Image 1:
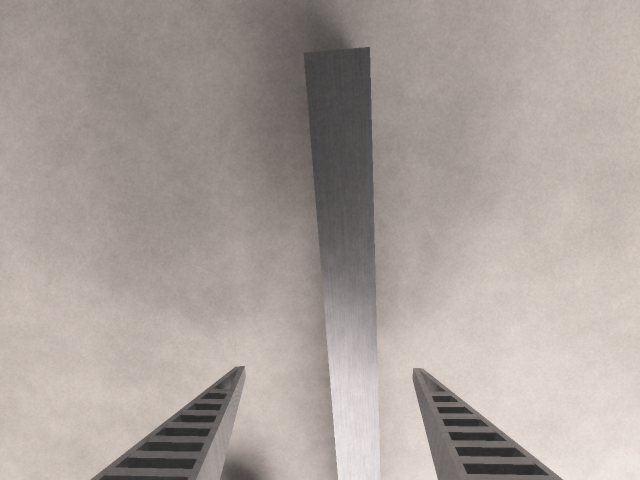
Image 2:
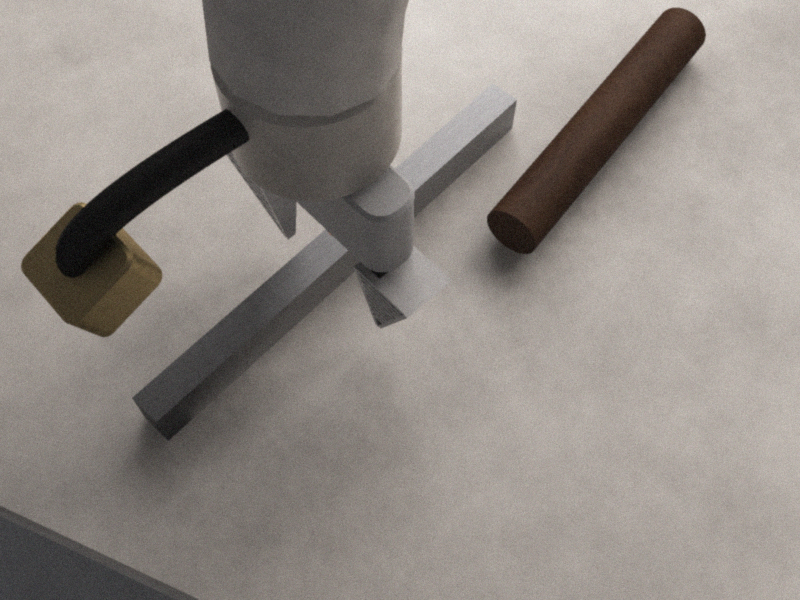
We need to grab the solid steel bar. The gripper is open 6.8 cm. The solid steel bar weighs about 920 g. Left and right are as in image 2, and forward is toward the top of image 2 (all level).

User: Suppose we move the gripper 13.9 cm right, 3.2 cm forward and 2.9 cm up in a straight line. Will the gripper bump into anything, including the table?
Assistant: Yes
